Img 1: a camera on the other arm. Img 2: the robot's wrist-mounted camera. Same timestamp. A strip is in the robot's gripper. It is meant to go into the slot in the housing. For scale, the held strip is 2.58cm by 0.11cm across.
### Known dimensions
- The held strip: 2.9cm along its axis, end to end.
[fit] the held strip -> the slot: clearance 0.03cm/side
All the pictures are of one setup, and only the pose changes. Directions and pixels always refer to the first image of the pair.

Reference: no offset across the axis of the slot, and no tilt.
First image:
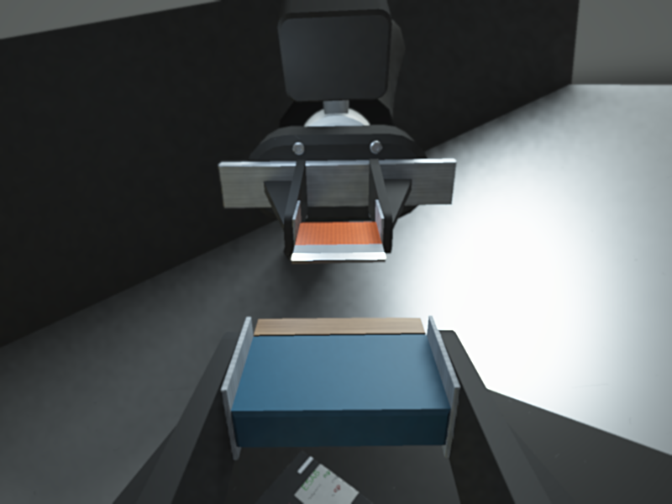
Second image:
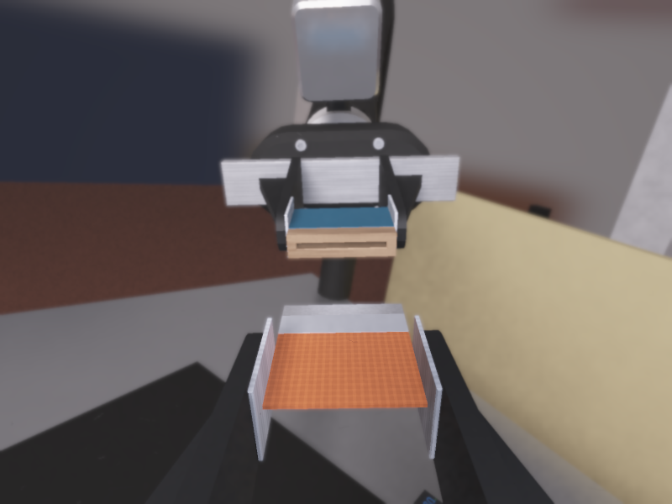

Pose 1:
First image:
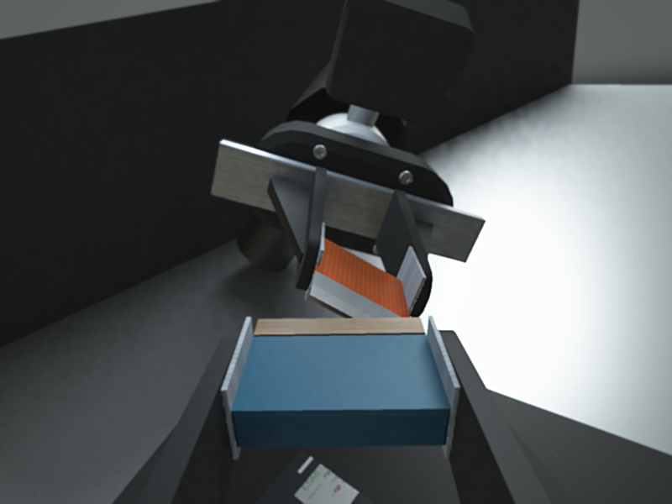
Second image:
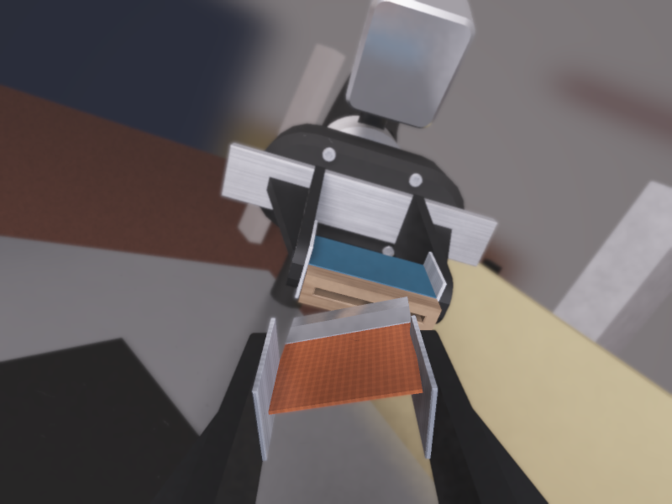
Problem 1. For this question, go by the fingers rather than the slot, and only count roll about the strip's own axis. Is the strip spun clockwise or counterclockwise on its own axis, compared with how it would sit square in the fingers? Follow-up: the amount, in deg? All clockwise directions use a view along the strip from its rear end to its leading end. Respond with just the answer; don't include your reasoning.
13.3° counterclockwise
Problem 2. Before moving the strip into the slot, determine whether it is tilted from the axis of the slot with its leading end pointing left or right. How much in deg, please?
4.4° left
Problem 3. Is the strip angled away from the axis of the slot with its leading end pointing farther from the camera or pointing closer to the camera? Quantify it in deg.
1.0° farther
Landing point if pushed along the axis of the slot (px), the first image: (363, 334)

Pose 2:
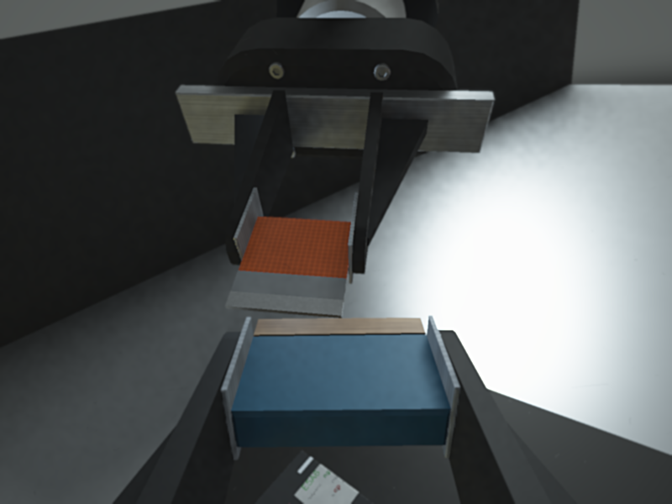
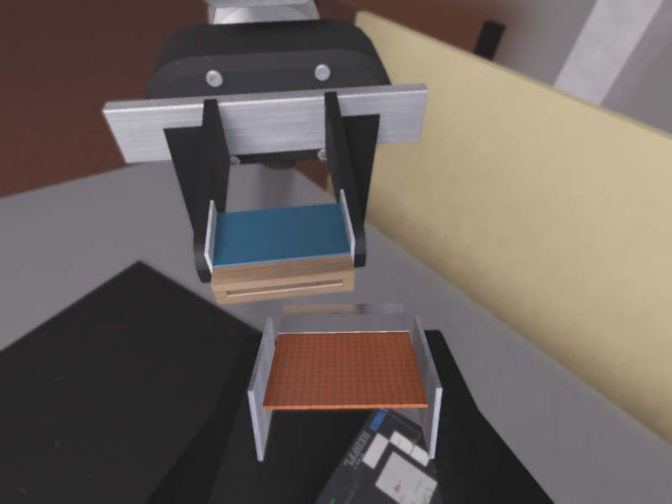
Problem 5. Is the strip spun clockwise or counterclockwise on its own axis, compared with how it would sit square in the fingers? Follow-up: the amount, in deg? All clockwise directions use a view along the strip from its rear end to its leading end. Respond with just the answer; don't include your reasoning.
0.0°
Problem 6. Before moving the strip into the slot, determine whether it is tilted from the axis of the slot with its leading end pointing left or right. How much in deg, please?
4.5° left
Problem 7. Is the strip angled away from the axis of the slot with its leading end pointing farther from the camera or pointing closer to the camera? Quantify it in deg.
24.3° farther
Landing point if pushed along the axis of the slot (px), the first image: (278, 332)

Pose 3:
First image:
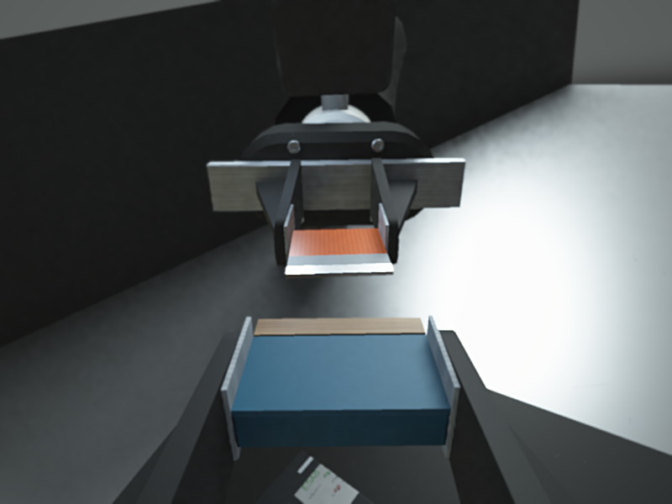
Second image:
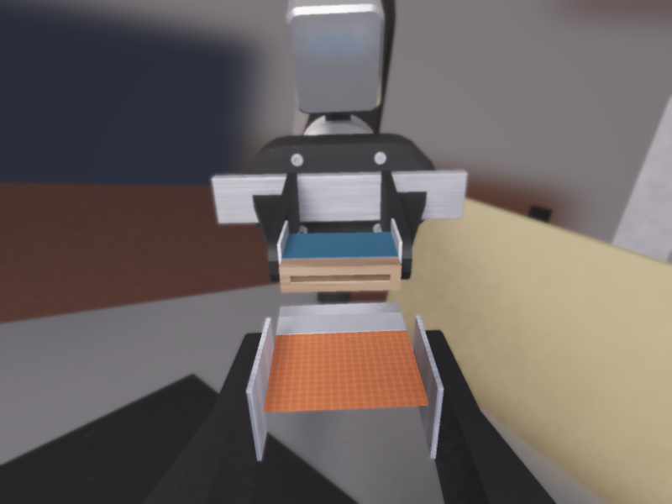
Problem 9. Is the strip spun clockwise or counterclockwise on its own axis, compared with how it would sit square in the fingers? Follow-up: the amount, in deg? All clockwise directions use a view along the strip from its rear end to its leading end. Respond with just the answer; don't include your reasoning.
0.0°
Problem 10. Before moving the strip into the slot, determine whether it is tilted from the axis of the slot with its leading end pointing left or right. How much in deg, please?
2.1° right
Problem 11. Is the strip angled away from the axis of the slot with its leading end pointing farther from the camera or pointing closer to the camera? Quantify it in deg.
0.5° closer
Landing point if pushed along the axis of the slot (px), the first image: (340, 319)
